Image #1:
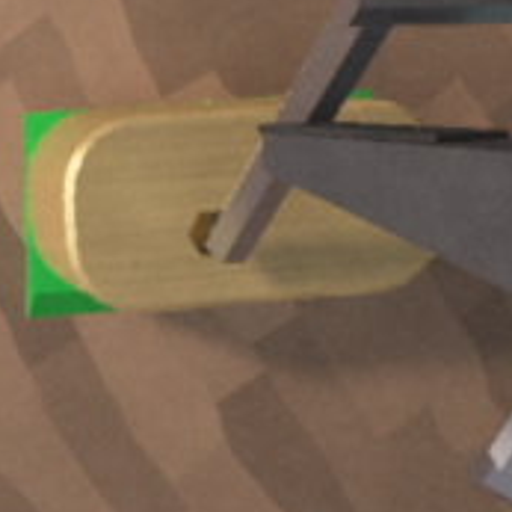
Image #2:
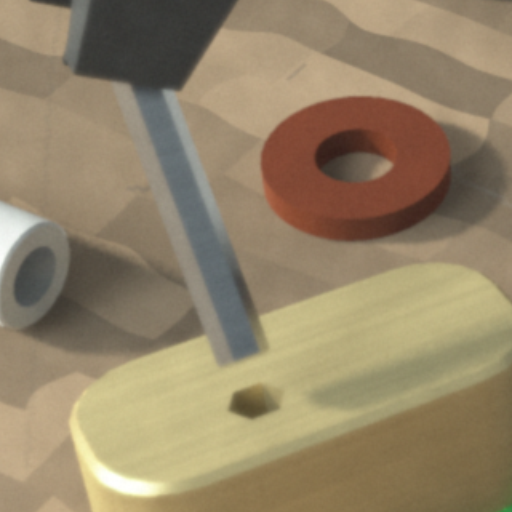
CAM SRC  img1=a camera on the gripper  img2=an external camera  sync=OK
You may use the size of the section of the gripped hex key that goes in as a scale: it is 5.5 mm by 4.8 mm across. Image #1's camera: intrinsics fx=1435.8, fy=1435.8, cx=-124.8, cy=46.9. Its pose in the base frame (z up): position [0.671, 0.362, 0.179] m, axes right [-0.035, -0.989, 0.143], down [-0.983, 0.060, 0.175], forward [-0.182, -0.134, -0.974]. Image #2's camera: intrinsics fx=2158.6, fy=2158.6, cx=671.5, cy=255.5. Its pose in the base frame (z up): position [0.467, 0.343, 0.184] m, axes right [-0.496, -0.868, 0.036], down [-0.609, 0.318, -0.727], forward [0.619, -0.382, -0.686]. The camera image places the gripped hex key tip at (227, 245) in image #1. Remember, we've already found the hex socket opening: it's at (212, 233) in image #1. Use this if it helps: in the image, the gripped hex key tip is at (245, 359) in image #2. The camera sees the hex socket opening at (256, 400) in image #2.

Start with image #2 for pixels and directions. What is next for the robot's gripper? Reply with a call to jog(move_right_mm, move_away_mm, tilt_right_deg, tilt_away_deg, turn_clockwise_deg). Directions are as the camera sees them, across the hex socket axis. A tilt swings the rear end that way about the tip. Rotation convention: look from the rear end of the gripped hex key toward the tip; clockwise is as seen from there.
jog(0.2, 0.7, 9, -33, -3)
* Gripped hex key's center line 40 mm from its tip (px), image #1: (340, 54)
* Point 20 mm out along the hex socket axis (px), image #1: (281, 257)
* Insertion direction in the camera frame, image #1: [-0.13, 0.00, 0.99]
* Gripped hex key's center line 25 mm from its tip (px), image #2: (157, 124)
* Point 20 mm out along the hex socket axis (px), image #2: (223, 238)
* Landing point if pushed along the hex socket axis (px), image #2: (254, 405)
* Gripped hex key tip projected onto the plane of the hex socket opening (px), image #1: (209, 238)
